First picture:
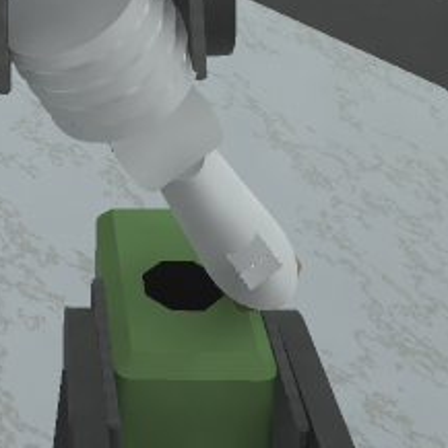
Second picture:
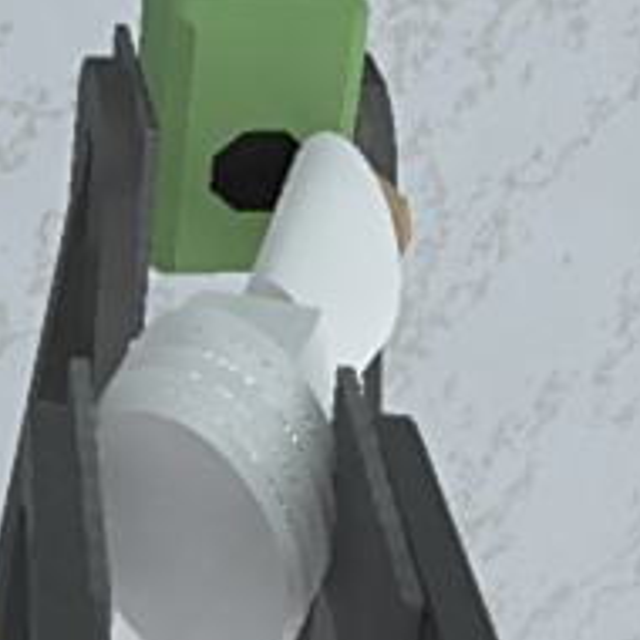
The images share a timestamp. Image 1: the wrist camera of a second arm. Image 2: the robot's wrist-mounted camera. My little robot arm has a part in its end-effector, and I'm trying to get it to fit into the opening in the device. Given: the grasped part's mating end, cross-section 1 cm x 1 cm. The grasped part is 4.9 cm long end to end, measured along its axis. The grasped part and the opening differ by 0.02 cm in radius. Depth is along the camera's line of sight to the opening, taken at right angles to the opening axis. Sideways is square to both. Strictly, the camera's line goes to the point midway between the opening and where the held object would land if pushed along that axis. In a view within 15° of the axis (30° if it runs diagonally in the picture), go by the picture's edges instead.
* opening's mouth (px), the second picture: x=260, y=171
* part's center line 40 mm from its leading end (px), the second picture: x=217, y=477
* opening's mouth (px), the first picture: x=182, y=285
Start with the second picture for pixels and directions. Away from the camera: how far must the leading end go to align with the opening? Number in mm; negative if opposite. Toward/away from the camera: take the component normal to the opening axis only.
-6.5
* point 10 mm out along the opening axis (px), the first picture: x=186, y=220
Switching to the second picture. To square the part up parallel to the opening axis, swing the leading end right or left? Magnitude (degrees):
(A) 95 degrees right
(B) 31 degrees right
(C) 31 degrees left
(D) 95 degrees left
C
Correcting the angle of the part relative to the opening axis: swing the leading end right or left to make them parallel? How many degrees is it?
left, 31 degrees
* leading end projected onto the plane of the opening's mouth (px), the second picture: x=355, y=191
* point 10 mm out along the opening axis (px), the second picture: x=283, y=236
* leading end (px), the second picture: x=363, y=209
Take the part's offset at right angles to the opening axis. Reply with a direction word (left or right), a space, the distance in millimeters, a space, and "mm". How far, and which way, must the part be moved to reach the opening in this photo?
left 8.3 mm
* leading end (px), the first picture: x=265, y=281
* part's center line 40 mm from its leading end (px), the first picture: x=104, y=50
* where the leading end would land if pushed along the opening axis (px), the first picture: x=263, y=299
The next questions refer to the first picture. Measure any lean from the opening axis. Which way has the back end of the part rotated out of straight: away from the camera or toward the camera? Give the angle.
Toward the camera, 9°
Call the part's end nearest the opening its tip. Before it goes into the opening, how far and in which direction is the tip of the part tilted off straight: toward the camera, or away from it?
9° away from the camera
